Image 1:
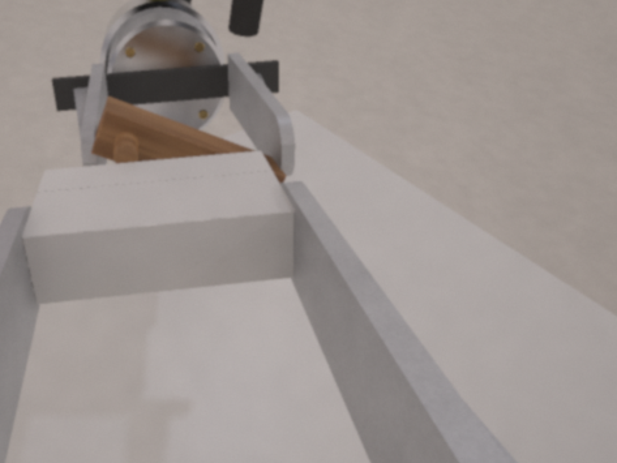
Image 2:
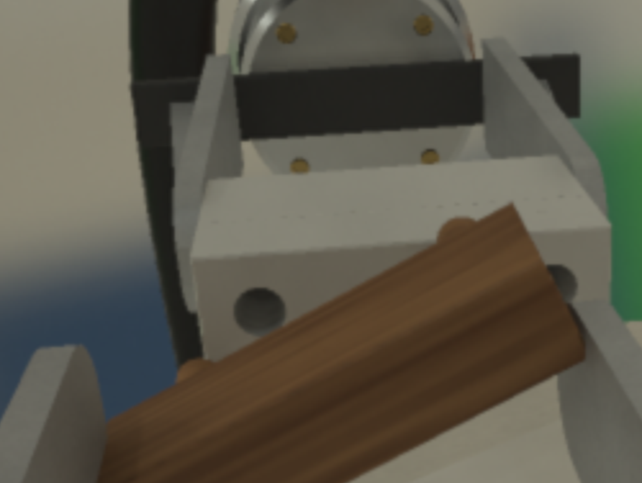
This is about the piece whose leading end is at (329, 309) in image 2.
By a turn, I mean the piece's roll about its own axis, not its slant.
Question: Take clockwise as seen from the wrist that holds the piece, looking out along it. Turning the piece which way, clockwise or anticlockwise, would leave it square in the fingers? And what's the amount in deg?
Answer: clockwise, 25 degrees
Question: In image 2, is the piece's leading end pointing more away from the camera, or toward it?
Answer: away
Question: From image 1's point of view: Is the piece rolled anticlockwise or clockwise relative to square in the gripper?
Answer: clockwise
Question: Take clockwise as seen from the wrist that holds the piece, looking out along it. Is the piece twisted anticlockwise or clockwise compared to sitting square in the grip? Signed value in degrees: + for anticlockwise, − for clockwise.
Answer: 25
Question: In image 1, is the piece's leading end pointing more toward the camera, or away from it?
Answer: toward
